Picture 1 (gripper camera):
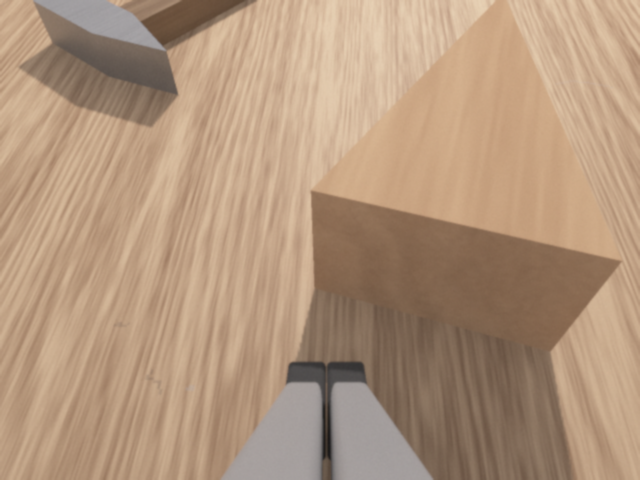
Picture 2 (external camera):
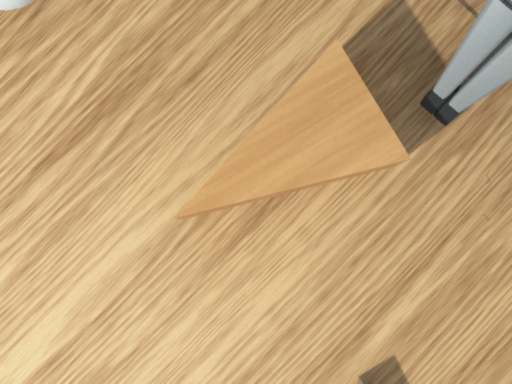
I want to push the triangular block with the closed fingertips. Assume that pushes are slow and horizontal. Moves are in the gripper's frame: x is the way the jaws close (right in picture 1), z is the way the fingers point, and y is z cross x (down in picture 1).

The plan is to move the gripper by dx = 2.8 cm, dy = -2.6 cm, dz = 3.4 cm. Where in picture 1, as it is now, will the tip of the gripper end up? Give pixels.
(421, 248)

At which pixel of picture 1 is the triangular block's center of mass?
(460, 178)

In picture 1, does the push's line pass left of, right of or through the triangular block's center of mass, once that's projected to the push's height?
Through it

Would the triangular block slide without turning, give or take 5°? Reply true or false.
true

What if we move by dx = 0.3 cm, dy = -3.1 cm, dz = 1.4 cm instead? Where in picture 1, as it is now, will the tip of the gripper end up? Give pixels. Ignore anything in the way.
(338, 250)
